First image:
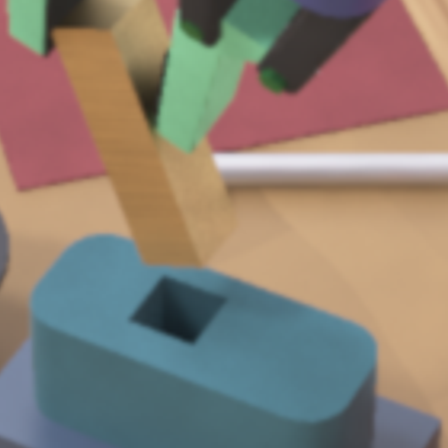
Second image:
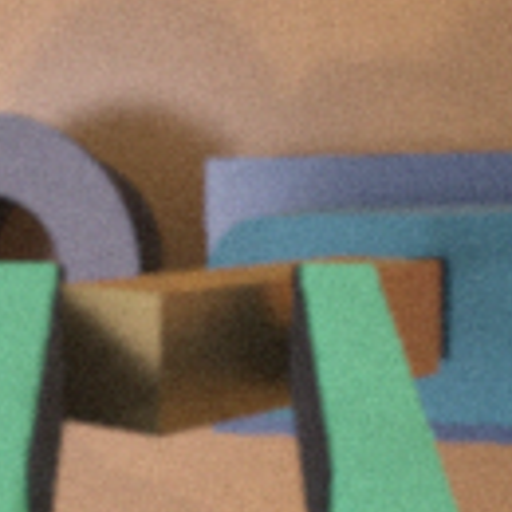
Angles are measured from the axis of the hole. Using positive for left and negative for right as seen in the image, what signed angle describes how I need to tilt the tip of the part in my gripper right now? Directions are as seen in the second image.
21.3°
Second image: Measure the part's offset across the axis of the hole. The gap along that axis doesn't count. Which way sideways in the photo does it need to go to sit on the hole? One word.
left
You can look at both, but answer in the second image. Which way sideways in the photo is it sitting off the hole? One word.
right
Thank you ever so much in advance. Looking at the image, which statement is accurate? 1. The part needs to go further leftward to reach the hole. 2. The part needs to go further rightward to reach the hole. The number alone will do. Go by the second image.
1
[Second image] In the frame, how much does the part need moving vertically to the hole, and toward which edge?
1 mm, toward the bottom edge
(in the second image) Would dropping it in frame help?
Yes
